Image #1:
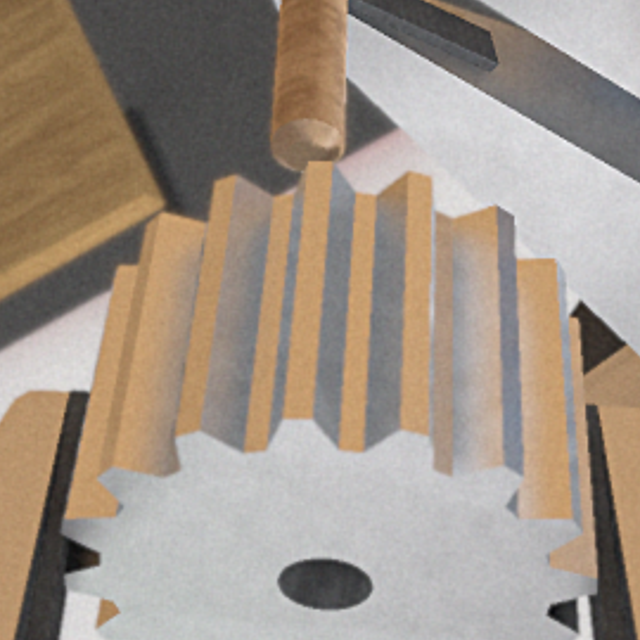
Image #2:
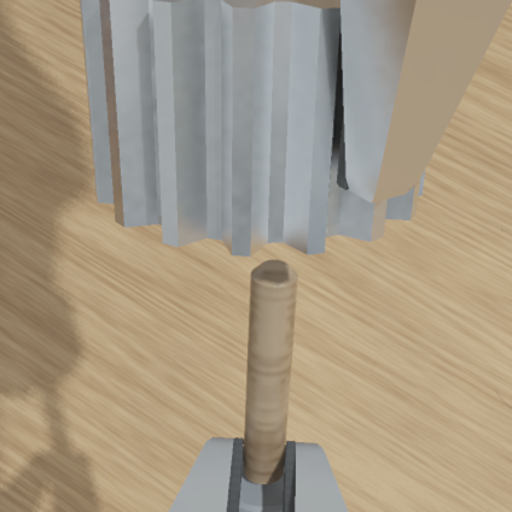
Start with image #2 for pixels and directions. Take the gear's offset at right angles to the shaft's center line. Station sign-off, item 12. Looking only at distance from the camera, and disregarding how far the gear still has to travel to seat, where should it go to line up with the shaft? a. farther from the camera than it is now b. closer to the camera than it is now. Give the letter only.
a
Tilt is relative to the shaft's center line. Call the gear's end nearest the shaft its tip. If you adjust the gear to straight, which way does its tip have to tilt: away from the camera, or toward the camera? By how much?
Away from the camera, 2 degrees
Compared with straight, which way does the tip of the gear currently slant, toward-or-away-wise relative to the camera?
Toward the camera
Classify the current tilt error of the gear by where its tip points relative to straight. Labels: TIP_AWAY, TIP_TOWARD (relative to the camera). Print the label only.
TIP_TOWARD
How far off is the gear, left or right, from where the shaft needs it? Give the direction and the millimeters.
2.5 mm left
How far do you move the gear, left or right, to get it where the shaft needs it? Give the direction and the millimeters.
2.5 mm right
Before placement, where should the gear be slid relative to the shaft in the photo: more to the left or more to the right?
It should be slid more to the right.
